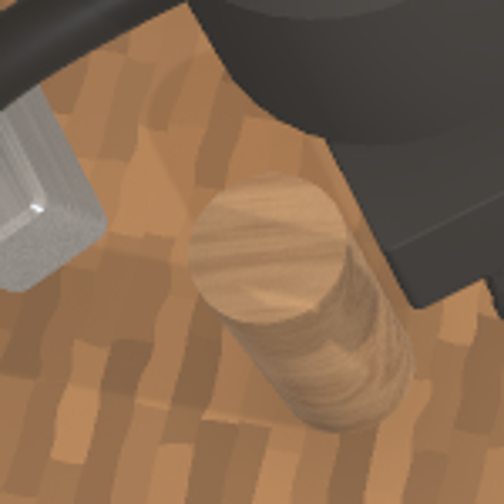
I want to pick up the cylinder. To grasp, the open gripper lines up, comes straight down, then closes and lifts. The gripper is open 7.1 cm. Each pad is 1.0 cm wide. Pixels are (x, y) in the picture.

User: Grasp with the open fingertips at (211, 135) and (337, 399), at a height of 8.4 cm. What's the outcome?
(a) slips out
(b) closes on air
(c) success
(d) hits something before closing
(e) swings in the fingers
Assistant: c
